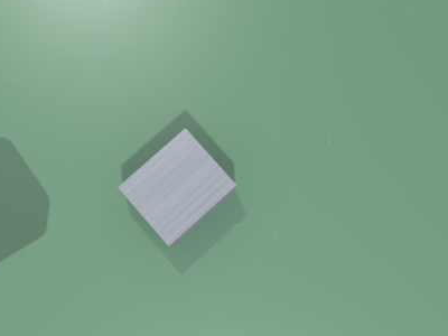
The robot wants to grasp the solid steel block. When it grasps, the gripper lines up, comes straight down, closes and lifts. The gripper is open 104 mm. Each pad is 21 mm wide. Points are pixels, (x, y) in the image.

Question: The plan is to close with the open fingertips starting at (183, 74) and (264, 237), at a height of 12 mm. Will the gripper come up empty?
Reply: Yes
